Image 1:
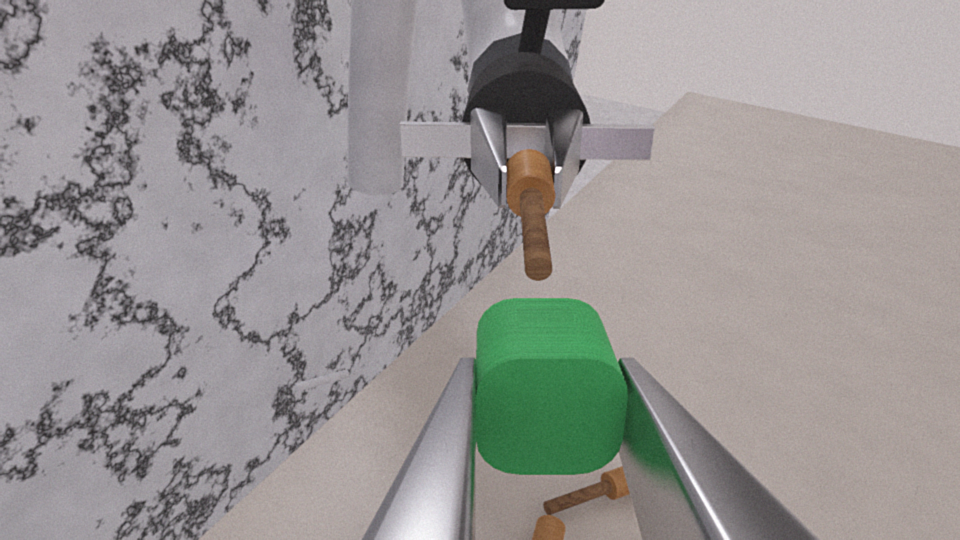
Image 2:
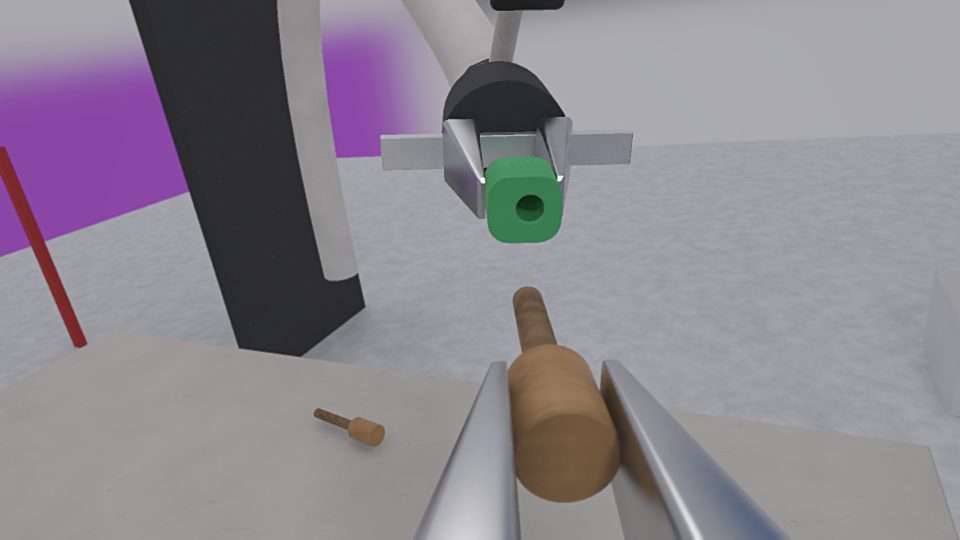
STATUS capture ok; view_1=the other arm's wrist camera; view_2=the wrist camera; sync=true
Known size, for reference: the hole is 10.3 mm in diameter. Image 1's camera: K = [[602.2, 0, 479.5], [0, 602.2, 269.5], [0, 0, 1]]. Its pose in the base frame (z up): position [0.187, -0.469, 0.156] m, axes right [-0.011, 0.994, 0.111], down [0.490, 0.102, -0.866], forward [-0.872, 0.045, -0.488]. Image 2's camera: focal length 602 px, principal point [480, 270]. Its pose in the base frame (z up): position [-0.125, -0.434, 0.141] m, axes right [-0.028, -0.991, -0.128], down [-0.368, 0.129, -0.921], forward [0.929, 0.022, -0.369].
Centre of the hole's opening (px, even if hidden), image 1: [530, 348]
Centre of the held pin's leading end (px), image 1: [538, 269]
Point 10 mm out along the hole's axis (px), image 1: [526, 325]
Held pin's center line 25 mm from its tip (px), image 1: [534, 228]
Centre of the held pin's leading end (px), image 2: [527, 300]
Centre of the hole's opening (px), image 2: [530, 209]
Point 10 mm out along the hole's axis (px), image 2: [533, 219]
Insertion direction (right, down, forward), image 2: [-0.04, -0.46, 0.89]
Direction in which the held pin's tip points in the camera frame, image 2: [-0.01, -0.30, 0.95]
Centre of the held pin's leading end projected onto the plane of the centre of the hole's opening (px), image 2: [510, 224]
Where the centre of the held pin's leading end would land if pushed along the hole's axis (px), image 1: [560, 370]
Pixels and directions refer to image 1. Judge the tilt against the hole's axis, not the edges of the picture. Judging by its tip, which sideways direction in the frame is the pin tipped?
Left
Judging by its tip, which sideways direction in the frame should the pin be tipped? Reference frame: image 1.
Right
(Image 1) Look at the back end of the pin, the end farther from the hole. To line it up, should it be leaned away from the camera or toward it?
Away
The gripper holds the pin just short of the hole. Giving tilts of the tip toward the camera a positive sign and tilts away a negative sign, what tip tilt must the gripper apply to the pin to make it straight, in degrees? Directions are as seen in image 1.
+9°
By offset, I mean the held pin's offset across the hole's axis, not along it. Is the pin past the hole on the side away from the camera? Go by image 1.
Yes
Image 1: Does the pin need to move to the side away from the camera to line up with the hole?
No
